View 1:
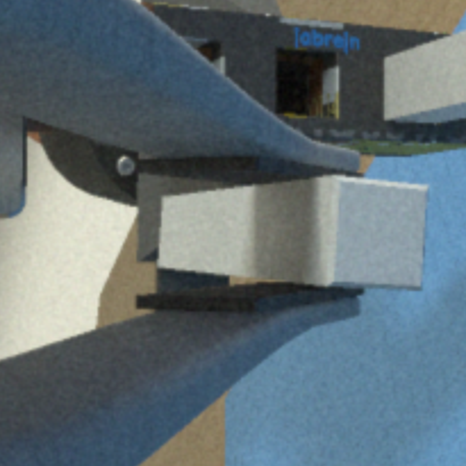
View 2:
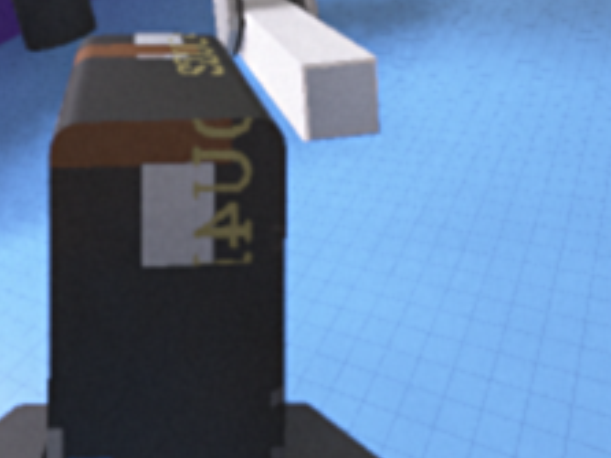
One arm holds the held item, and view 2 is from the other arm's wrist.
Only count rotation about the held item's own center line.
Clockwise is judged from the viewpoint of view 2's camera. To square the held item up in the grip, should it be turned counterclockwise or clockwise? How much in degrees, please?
clockwise, 4°
